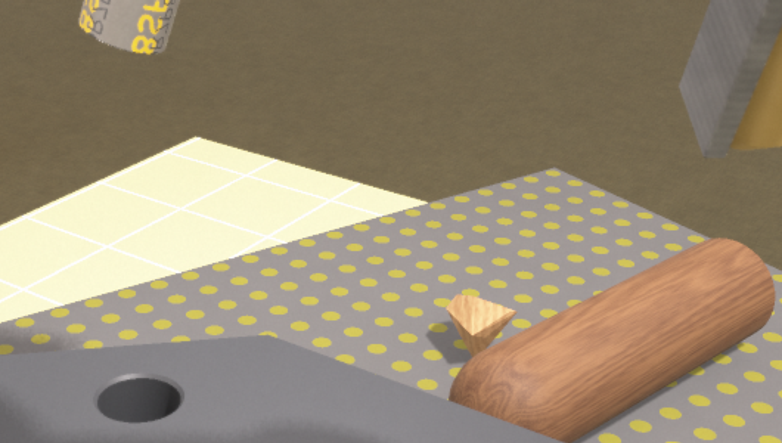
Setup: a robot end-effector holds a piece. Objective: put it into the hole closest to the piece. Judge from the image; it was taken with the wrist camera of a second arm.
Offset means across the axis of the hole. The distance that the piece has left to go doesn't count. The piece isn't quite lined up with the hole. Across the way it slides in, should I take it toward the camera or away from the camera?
toward
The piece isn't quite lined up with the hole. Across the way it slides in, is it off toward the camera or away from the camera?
away
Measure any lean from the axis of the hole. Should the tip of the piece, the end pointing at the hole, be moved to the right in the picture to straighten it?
Yes
